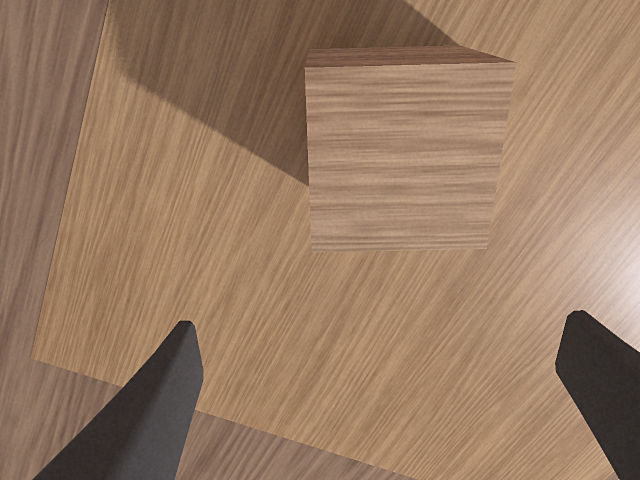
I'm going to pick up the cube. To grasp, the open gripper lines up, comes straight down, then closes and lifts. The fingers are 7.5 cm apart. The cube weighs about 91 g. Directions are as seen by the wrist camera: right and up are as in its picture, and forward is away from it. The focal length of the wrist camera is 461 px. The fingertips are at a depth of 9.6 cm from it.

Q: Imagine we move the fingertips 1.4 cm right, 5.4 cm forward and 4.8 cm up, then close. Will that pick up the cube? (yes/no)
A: yes

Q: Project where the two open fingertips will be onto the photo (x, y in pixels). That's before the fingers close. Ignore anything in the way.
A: (284, 164) and (516, 157)

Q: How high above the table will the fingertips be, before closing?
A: 3.2 cm
